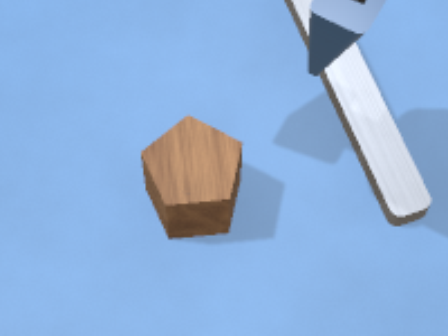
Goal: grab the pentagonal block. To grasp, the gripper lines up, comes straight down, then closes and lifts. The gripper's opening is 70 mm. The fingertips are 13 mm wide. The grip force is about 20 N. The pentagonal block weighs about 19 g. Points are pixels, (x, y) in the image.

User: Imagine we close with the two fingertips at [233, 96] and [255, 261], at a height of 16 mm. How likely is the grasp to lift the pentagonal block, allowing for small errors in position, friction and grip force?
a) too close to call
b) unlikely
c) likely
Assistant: a
